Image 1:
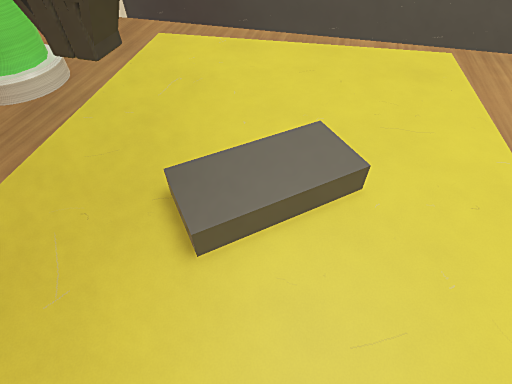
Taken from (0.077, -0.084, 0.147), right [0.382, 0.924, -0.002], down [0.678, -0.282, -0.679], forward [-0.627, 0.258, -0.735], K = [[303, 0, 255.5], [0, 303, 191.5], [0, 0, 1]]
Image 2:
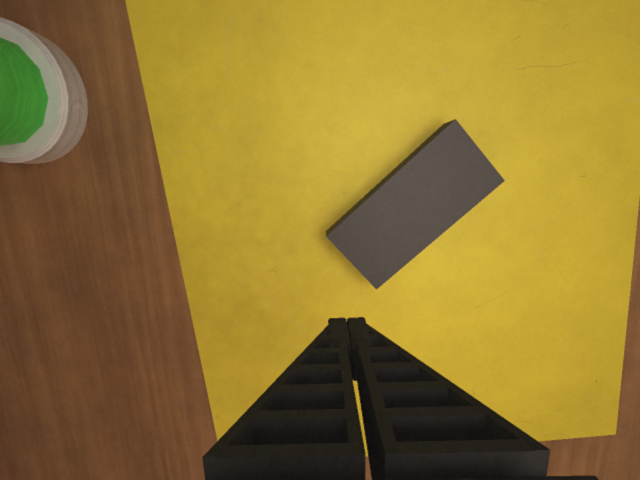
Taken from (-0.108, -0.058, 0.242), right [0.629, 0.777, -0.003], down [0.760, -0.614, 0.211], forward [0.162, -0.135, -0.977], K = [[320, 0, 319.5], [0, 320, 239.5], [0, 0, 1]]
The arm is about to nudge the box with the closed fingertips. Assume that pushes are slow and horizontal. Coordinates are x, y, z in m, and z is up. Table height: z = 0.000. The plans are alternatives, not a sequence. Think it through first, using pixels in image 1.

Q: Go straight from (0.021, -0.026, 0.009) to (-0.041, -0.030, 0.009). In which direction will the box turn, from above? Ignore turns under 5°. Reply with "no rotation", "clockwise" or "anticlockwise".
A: Center of mass: (267, 179)
Path: (320, 271) to (263, 190)
Looking along the push, its line passes 0.006 m left of the center of mass.
Pushing on the left turns it clockwise.
Answer: clockwise

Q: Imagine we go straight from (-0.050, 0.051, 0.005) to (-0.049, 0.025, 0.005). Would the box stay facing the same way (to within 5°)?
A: Center of mass: (267, 179)
Path: (360, 153) to (331, 163)
The line of the push goes through the center of mass.
That leaves almost no lever to turn it.
Answer: Yes.
